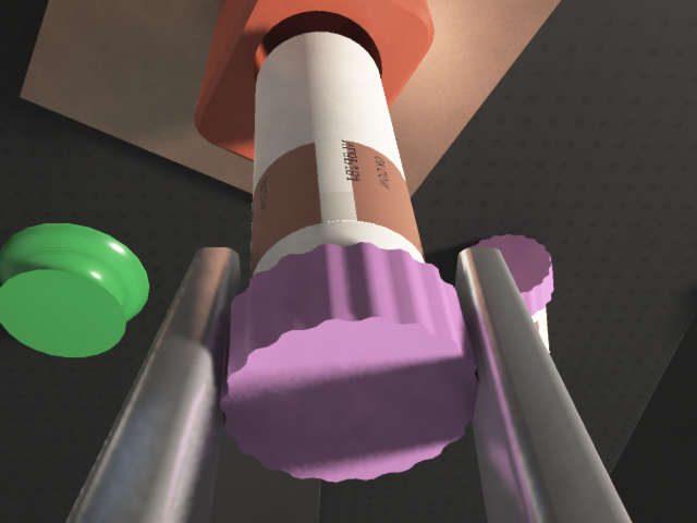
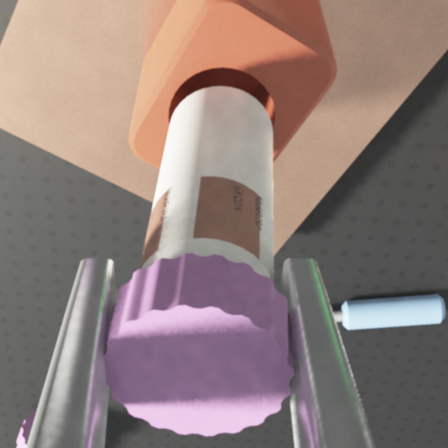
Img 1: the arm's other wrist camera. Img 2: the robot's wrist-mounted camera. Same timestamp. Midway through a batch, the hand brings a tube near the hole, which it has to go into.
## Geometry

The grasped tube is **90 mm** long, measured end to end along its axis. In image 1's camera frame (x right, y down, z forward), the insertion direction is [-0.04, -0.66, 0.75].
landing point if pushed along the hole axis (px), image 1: (318, 73)
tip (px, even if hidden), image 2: (221, 132)
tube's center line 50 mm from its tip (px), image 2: (210, 242)
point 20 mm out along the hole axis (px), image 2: (221, 154)
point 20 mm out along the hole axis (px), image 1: (318, 116)
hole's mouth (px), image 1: (318, 73)
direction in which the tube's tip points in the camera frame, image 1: [-0.08, -0.66, 0.75]

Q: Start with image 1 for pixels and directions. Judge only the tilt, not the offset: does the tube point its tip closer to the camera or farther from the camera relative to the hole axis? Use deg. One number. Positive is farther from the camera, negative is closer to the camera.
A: 0
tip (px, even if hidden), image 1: (318, 89)
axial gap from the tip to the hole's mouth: 0.008 m
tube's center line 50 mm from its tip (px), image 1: (333, 225)

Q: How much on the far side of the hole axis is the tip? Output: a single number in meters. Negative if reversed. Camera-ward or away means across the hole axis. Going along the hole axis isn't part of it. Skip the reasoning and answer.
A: 0.000
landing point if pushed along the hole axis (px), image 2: (221, 118)

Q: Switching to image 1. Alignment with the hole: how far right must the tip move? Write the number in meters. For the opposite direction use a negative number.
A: 0.000

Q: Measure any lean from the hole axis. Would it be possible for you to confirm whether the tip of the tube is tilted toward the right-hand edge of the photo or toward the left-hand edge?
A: It is tilted toward the left-hand edge.

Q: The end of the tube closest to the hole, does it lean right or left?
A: It leans left.
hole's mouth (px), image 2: (221, 118)
